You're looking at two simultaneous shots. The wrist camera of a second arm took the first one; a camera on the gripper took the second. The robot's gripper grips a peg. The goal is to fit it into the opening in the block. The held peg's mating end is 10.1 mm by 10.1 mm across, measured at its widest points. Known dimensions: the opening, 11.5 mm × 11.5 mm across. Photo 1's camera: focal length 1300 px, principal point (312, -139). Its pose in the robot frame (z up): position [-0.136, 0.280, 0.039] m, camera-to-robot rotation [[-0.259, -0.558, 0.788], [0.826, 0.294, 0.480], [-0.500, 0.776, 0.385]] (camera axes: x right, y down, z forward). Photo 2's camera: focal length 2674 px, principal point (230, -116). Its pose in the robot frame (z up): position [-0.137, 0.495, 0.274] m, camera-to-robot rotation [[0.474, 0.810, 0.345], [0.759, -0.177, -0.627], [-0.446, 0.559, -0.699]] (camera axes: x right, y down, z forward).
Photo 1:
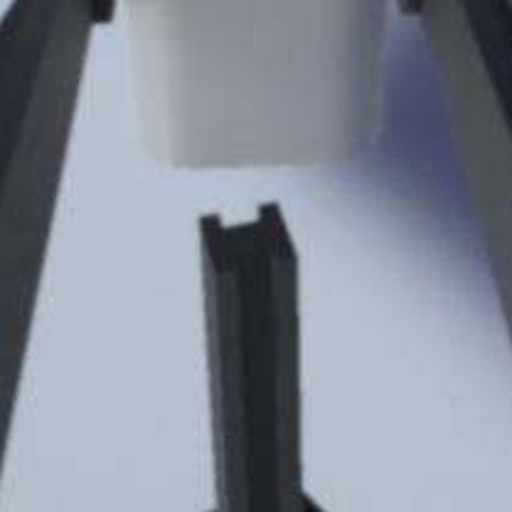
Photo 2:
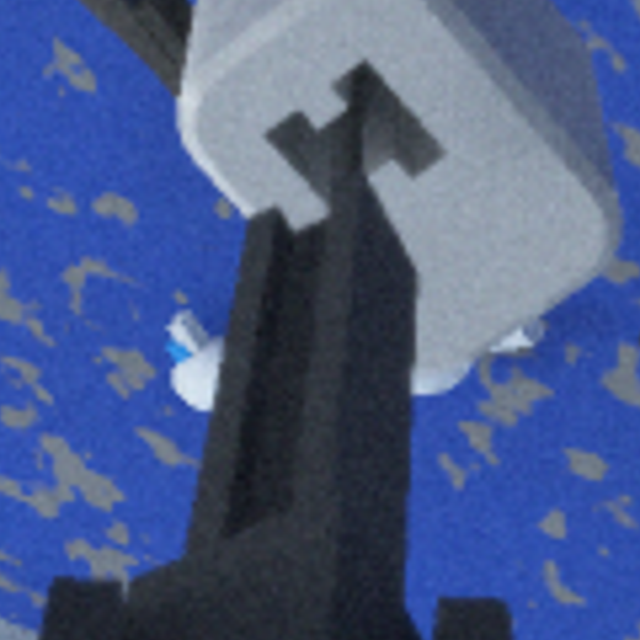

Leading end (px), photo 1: (247, 236)
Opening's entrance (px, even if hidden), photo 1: (249, 91)
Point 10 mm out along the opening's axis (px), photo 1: (250, 157)
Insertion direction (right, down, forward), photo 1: [0.01, -0.86, -0.50]
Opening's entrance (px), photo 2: (355, 144)
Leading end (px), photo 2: (333, 244)
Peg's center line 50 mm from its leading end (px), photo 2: (295, 575)
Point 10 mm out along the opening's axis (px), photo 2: (354, 194)
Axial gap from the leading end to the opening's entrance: 20.9 mm
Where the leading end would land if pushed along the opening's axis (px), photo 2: (337, 134)
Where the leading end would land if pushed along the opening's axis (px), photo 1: (243, 101)
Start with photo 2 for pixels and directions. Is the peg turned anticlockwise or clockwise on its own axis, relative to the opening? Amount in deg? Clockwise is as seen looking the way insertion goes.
Clockwise, 12 deg
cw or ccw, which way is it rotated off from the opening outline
cw
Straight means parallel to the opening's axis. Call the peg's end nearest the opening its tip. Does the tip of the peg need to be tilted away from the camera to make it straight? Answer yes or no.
no
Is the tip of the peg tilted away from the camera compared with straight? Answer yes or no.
yes
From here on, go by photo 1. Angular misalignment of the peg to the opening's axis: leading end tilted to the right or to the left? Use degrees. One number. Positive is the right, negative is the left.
-1
